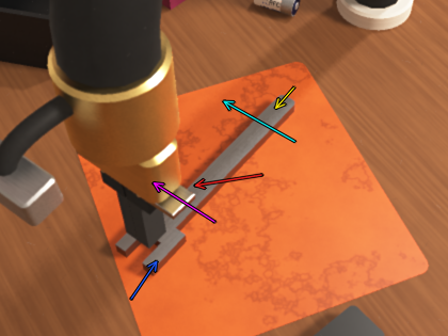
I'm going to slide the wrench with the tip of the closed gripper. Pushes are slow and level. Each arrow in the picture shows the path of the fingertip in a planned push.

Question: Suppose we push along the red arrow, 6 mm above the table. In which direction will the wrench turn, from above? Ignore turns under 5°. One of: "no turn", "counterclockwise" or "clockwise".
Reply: no turn
